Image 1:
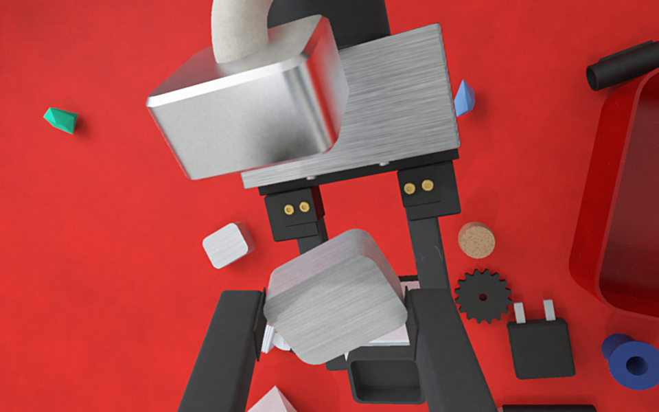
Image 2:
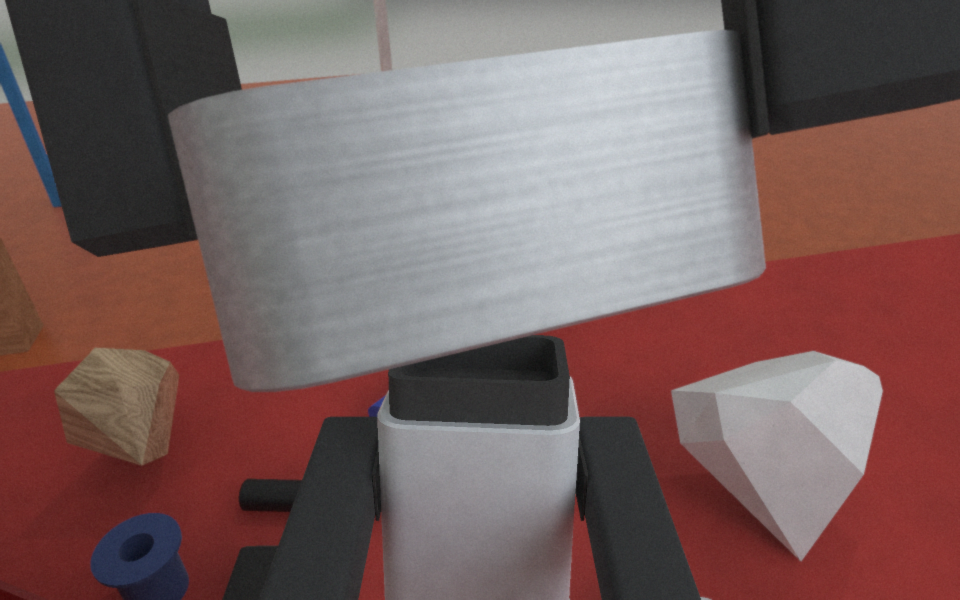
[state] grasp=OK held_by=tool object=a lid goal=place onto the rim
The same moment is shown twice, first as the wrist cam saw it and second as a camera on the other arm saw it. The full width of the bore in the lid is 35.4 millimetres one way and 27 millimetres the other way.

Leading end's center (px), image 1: (335, 282)
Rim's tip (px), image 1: (385, 381)
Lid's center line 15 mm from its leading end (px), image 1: (335, 309)
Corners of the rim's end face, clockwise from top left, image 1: (344, 357), (420, 356), (427, 404), (353, 403)
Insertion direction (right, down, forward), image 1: [0.22, -0.34, 0.92]
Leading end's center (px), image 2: (481, 304)
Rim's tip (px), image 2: (481, 355)
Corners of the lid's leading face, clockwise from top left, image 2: (257, 328), (606, 254), (805, 270), (223, 410)
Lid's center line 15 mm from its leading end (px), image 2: (450, 128)
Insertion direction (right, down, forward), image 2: [-0.01, 0.96, 0.30]
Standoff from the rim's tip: 33.3 mm
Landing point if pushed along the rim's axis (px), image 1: (351, 242)
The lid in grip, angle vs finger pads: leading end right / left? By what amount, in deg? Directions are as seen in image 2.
0°
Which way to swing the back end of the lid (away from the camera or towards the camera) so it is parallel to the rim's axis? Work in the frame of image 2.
Towards
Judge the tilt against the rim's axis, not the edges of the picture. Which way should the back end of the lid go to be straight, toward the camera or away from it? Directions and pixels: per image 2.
Toward the camera, by 8°.
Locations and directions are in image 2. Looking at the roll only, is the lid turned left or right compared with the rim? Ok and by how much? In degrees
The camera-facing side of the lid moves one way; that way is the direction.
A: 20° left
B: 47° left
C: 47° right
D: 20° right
D
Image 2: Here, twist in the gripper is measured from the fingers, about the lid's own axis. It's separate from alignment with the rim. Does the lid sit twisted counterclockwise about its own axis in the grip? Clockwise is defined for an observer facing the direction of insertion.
Yes
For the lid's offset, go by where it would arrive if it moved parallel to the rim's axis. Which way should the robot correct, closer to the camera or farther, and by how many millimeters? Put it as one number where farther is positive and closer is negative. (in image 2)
+70.5 mm
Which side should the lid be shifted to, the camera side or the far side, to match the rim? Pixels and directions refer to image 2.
The far side, 70.5 mm.
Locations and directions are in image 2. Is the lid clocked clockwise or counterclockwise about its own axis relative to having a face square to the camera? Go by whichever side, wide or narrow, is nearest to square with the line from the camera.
Counterclockwise
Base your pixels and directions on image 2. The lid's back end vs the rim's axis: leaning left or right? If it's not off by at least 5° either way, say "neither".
Left
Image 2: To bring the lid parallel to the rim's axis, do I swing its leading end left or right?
Left
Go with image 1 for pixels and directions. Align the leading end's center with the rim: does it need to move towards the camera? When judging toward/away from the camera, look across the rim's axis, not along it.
No
